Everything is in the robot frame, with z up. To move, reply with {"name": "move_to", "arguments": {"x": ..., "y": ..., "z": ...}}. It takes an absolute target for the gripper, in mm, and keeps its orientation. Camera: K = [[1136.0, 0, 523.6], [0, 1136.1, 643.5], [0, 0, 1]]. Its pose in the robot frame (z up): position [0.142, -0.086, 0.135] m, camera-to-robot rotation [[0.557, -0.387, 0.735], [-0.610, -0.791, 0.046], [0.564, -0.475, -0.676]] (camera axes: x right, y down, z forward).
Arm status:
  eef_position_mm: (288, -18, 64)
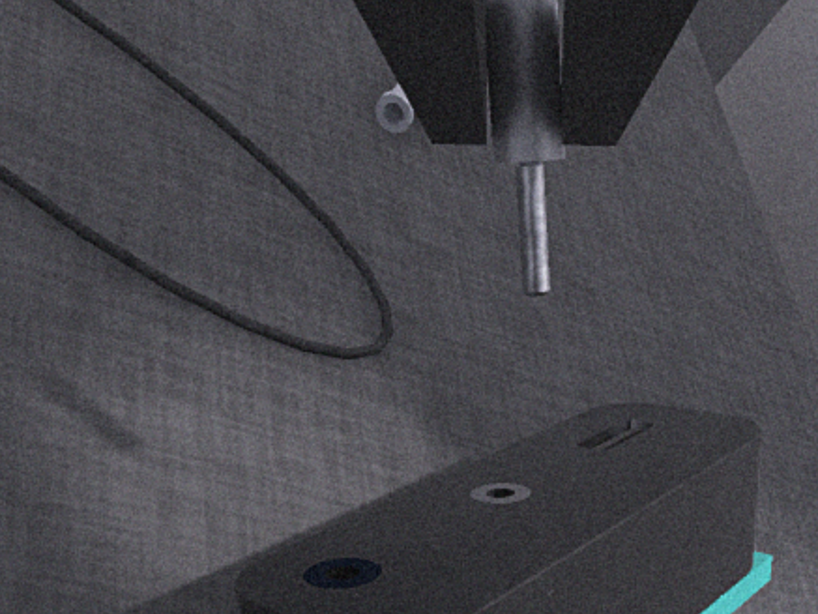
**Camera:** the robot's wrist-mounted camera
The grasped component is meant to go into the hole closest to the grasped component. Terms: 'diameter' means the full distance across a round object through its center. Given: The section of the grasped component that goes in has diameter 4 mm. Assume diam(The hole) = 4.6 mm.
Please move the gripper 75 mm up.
{"name": "move_to", "arguments": {"x": 288, "y": -18, "z": 139}}
